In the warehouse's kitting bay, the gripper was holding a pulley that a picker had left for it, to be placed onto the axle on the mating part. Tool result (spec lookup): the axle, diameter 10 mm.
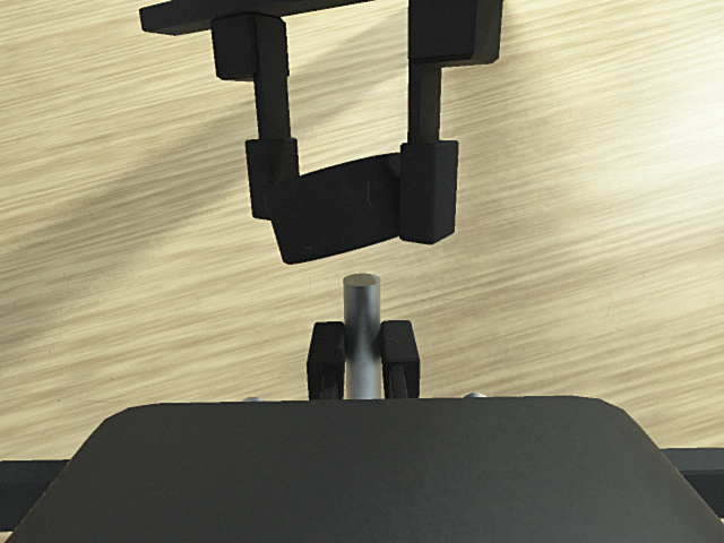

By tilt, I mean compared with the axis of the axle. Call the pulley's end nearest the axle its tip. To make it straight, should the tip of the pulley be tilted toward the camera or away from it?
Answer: The tip should be tilted 12° away from the camera.
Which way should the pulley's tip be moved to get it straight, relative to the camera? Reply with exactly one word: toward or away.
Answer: away
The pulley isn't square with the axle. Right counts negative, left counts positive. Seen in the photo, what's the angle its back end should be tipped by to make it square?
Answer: -14°
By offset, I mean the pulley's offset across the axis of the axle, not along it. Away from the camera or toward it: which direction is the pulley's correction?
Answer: Away from the camera.
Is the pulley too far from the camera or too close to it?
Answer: Too close to the camera, by 4.4 mm.
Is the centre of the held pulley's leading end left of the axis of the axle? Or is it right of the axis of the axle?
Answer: left
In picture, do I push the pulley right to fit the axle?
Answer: Yes
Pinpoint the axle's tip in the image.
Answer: (361, 279)
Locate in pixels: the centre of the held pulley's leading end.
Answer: (352, 245)
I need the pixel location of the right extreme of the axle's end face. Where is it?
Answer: (380, 279)
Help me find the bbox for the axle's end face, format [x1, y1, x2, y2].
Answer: [343, 273, 380, 286]
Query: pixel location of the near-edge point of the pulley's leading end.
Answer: (347, 252)
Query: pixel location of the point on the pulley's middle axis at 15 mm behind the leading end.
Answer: (336, 186)
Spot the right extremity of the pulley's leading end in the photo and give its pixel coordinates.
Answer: (420, 226)
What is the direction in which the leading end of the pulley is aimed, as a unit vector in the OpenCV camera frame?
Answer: [0.26, 0.96, 0.13]
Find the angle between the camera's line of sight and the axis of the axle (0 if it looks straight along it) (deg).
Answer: 70°
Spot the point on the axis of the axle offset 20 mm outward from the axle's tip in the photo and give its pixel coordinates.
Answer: (360, 204)
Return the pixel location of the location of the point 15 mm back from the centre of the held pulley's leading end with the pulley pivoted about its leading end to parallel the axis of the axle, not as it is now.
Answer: (351, 184)
